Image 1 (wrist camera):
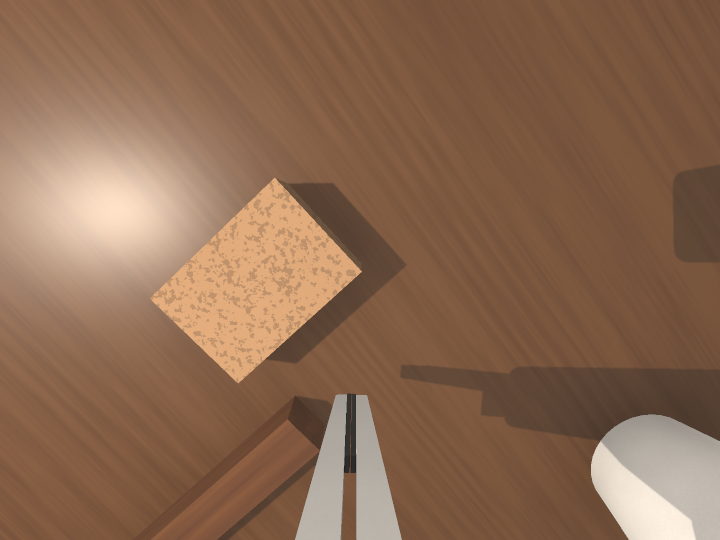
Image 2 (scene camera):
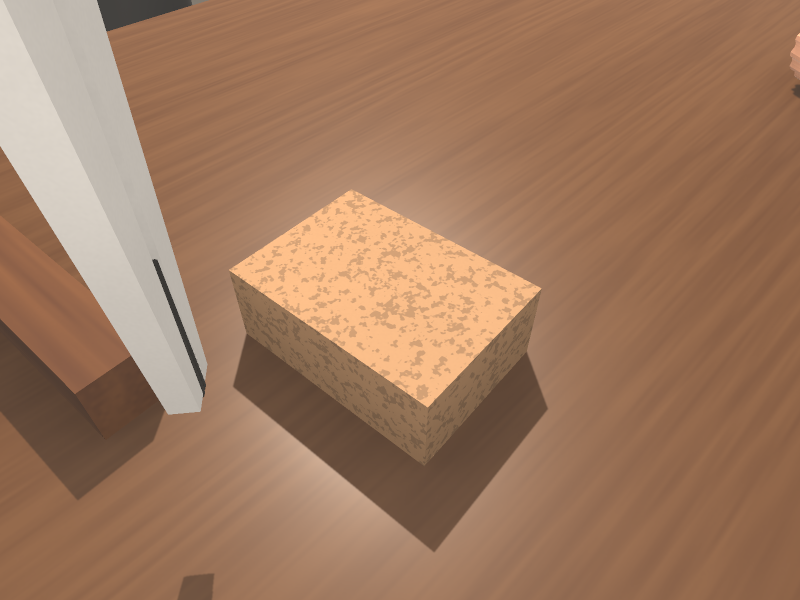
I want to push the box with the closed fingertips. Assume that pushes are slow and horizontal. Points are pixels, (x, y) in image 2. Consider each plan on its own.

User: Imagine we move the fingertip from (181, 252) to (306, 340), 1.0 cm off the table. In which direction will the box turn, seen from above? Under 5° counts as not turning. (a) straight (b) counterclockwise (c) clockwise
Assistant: b

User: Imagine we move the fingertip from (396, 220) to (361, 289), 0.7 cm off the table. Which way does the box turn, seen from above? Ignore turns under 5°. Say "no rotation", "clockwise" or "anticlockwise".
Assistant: anticlockwise

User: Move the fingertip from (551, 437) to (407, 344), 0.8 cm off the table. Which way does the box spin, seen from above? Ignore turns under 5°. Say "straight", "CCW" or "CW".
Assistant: straight

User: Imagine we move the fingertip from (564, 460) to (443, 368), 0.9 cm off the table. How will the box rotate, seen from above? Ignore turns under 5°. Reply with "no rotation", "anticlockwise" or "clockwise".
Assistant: no rotation
